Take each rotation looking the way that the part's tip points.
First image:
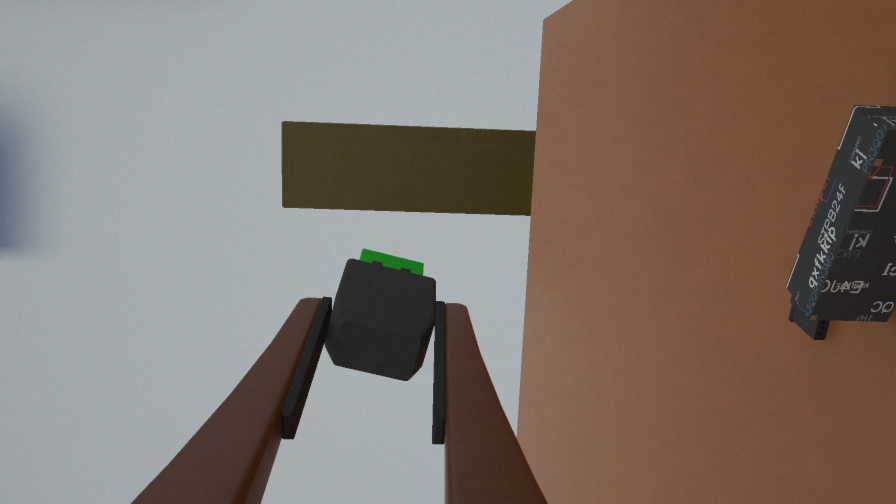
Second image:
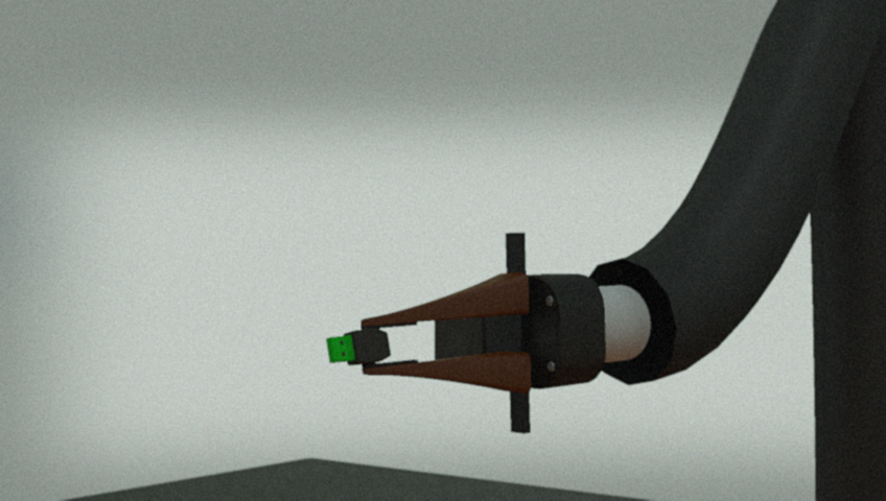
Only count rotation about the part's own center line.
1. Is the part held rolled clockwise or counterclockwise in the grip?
clockwise

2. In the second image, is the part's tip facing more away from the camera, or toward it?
toward

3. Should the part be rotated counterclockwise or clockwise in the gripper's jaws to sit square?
counterclockwise

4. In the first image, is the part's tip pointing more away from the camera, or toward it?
away
